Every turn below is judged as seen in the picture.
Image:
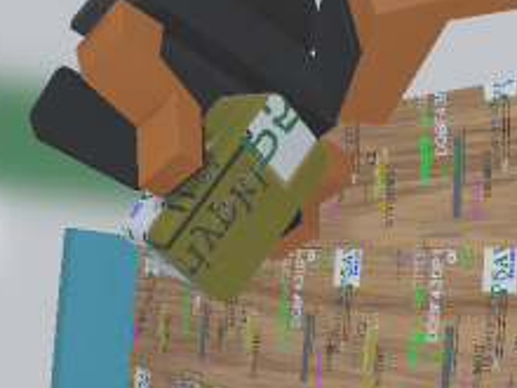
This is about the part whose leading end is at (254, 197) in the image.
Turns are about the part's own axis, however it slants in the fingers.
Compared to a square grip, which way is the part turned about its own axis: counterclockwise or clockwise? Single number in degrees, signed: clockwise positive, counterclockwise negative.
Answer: 15.0
